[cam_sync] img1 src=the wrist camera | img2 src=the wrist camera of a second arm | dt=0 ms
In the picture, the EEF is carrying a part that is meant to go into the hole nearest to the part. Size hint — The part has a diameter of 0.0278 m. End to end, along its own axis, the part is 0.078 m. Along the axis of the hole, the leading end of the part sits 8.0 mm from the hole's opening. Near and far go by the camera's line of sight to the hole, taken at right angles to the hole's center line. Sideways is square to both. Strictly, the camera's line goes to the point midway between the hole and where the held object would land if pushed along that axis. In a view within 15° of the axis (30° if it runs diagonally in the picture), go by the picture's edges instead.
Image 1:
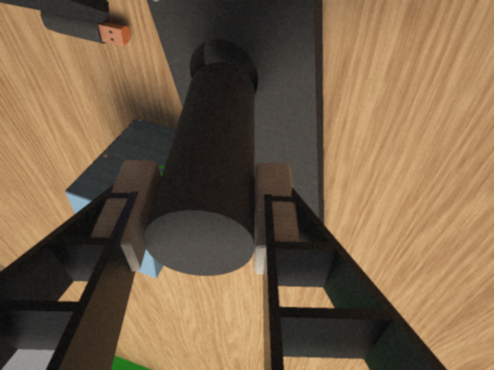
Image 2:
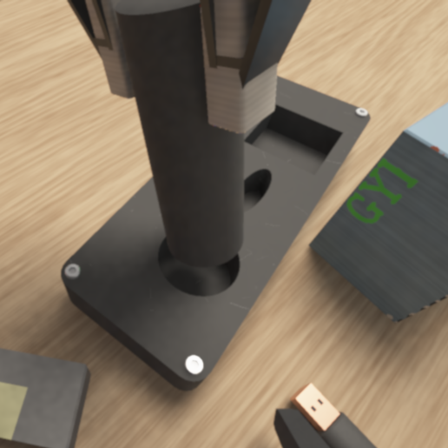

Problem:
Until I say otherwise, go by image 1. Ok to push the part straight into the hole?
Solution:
Not yet. Tilt the part's back end 13° left and 12° farther from the camera, pivoting on its tip. Shift the part 4 mm left and 2 mm closer to the camera. Then guide it straight in.
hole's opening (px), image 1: (223, 76)
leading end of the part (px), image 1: (221, 94)
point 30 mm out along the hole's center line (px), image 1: (194, 113)
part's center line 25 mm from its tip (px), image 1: (217, 127)
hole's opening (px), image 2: (198, 258)
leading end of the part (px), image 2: (204, 238)
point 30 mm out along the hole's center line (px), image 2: (213, 211)
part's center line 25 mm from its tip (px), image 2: (198, 185)
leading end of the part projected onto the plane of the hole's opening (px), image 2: (201, 248)
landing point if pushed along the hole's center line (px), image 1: (228, 85)
